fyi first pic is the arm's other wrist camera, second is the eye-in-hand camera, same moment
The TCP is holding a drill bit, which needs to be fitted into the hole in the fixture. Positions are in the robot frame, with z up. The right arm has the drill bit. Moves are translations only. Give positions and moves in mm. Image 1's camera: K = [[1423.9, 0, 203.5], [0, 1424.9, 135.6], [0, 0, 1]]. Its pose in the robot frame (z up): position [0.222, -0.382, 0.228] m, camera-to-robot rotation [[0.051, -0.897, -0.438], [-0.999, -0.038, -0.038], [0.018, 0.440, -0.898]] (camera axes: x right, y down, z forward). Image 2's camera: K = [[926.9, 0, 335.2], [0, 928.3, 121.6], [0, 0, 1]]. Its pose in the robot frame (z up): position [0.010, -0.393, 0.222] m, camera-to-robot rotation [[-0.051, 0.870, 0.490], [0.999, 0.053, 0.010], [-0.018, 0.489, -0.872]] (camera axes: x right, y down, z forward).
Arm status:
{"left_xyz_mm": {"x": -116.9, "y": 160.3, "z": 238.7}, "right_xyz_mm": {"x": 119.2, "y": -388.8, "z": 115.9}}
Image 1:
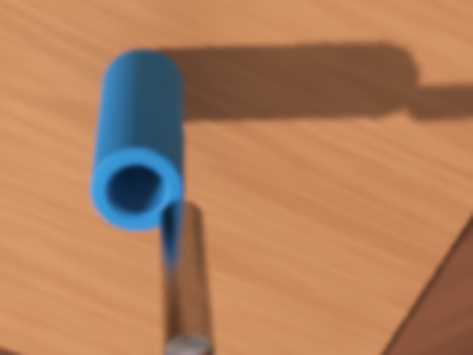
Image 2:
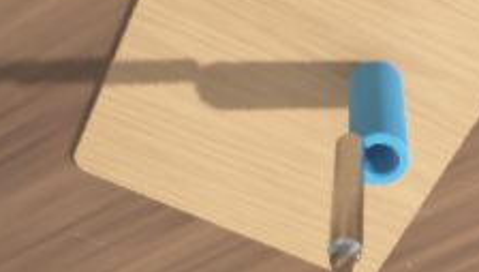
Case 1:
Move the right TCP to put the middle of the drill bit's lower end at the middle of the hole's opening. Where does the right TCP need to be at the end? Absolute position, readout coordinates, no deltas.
{"x": 123.3, "y": -382.0, "z": 115.6}
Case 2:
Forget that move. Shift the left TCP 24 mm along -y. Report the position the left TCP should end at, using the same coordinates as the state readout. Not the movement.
{"x": -116.9, "y": 136.3, "z": 238.7}
